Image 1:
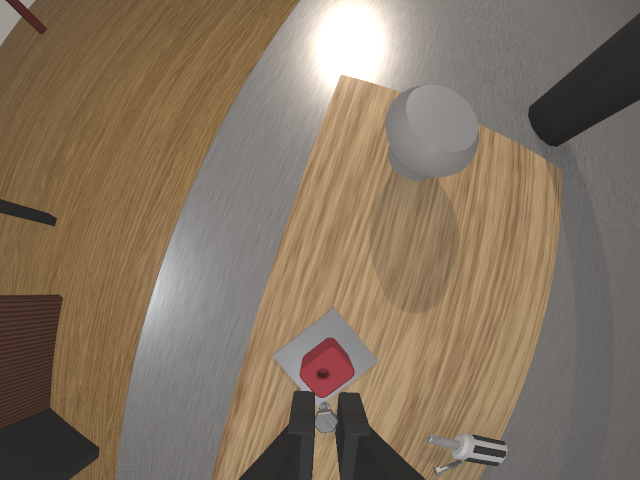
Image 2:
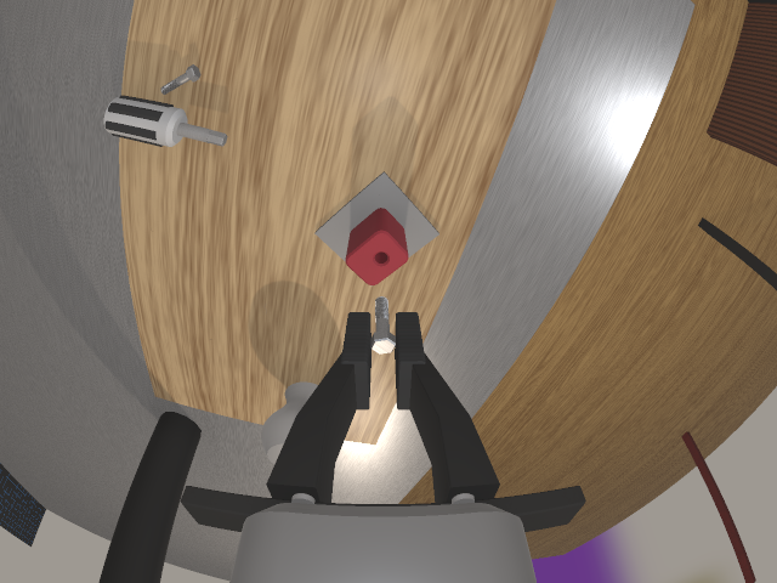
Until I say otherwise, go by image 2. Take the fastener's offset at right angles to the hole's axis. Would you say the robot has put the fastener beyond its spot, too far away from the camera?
No

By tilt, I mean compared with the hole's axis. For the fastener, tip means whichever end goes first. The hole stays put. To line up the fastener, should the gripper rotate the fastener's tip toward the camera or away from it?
Rotate the tip 9° away from the camera.
